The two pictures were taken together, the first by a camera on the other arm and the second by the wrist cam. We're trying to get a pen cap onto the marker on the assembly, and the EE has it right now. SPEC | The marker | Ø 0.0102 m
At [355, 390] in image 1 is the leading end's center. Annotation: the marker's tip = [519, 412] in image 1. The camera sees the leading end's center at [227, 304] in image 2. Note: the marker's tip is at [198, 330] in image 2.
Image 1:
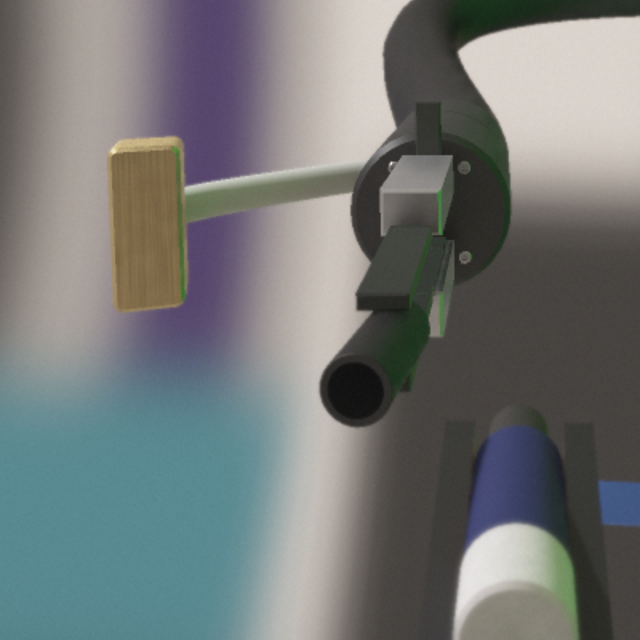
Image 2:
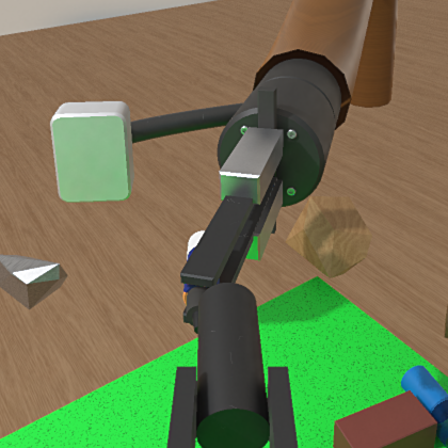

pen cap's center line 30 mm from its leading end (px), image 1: [393, 337]
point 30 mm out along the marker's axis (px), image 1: [520, 341]
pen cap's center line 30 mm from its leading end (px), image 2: [232, 407]
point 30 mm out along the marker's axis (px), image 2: [193, 406]
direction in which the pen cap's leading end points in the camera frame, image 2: [-0.03, -0.42, 0.91]
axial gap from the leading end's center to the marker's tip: 28.6 mm
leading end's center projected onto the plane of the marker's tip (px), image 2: [227, 243]
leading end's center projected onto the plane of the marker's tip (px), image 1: [320, 468]

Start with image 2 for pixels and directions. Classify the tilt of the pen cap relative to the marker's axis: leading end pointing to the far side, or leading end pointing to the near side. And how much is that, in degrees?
near side, 5.4 degrees

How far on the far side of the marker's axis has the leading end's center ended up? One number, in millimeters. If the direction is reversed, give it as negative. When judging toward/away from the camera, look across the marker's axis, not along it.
-33.6

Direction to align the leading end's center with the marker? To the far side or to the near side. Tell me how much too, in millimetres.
far side, 33.6 mm

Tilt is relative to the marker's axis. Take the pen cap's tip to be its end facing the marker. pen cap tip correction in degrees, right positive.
2.1

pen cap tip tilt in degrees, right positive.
-2.1
